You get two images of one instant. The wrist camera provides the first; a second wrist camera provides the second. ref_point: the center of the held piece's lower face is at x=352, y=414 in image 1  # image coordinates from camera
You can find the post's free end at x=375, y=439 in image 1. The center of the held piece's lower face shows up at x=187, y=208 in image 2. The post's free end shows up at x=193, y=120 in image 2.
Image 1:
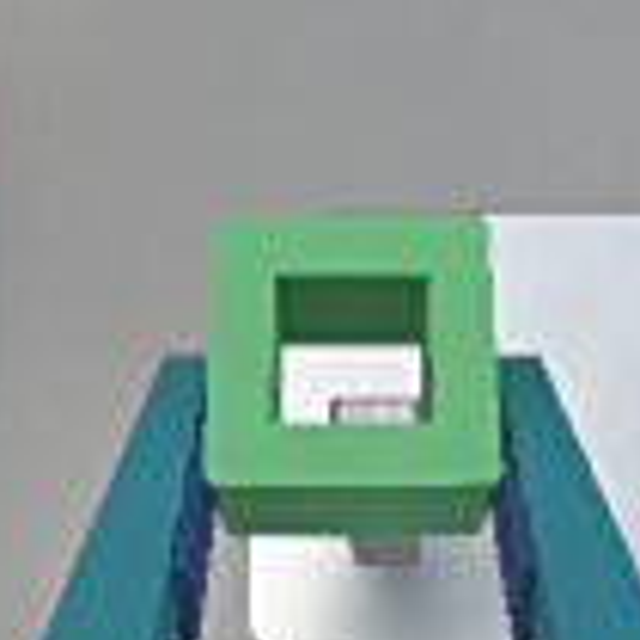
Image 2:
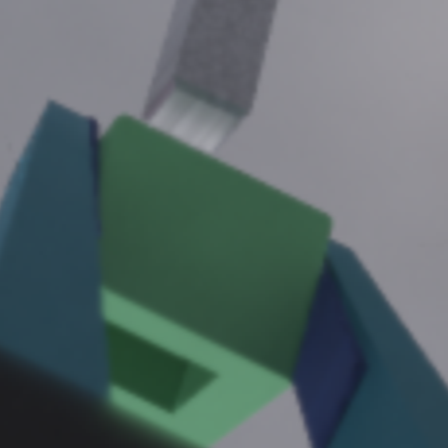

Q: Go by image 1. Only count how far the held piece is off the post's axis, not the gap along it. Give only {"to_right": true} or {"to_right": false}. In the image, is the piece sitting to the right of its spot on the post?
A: {"to_right": false}
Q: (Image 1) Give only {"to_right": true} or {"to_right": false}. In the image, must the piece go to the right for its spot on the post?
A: {"to_right": true}
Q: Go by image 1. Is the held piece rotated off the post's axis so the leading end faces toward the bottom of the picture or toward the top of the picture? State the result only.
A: down
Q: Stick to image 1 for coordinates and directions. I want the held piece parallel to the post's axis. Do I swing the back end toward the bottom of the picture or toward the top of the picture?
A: down
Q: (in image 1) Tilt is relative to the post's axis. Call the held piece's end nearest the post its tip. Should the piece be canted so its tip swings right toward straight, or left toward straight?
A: Right
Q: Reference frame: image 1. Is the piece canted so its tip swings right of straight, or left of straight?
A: Left
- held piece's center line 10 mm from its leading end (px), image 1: x=352, y=374
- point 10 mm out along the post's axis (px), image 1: x=372, y=415
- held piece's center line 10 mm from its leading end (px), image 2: x=156, y=301
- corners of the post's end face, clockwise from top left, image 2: x=175, y=88, x=239, y=118, x=211, y=152, x=148, y=123
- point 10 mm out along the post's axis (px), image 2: x=171, y=204
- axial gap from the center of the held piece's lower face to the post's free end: 9 mm
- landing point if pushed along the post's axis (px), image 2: x=208, y=129
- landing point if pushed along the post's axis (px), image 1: x=356, y=437
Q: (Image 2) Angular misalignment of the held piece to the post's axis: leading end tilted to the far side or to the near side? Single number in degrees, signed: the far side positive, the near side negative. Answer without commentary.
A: -5
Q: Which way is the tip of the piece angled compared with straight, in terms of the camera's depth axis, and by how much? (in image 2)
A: Toward the camera, 5°
